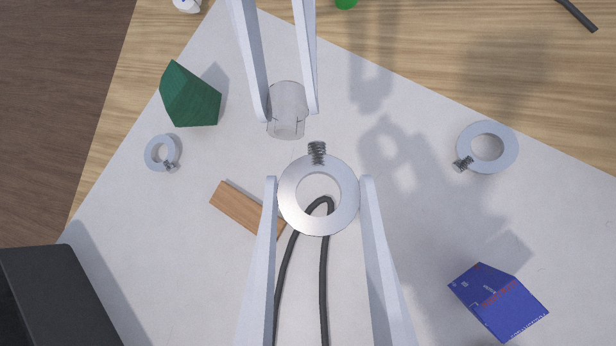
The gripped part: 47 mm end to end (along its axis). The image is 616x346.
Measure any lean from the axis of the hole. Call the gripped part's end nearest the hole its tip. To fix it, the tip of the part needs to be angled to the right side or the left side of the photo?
It needs to be angled to the right side.
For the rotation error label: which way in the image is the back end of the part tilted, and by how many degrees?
Right, 6°
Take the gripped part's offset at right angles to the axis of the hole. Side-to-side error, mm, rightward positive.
16 mm
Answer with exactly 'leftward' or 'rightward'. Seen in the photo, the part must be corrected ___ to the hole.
leftward
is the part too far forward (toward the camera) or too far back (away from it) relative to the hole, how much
too far back, 5 mm
